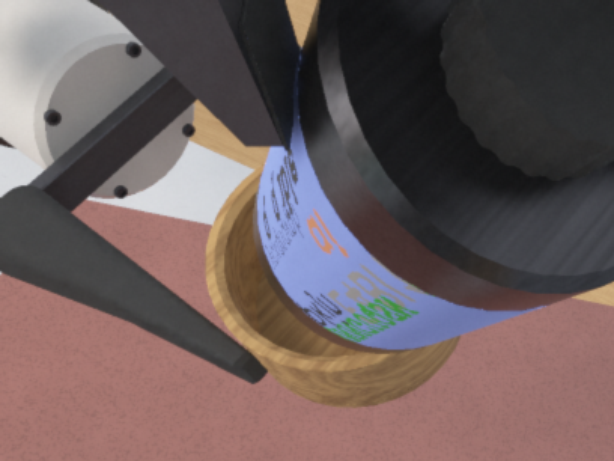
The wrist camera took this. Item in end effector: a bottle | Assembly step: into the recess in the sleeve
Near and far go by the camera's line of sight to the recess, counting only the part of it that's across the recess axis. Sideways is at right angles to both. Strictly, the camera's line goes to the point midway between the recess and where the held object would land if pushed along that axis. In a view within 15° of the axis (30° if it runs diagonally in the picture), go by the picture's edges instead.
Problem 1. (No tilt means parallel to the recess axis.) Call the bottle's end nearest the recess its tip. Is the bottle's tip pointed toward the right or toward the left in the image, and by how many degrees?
Toward the left, 17°

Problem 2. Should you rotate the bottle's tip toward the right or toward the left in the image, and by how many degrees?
Toward the right, 17°

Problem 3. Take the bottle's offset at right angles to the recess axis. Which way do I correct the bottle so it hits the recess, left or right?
left

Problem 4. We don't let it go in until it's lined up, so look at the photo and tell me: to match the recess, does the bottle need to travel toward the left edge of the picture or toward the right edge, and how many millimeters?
Toward the left edge, 11 mm

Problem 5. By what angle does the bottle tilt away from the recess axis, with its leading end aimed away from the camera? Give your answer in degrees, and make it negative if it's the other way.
+21

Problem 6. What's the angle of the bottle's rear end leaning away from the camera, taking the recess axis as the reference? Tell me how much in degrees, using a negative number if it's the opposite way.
-21

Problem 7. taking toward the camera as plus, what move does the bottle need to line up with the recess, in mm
-13 mm

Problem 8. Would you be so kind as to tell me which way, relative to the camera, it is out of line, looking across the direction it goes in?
Toward the camera

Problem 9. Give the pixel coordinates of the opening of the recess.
(335, 247)

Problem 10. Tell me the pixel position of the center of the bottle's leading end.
(378, 235)

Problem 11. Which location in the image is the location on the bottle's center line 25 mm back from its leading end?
(410, 203)

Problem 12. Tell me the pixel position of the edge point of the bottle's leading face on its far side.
(353, 125)

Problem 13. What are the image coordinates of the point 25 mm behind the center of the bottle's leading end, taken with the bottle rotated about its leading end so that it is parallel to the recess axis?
(361, 173)

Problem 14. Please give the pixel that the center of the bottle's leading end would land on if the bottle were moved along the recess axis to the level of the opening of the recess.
(389, 276)

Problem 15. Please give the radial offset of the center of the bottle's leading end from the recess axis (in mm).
18
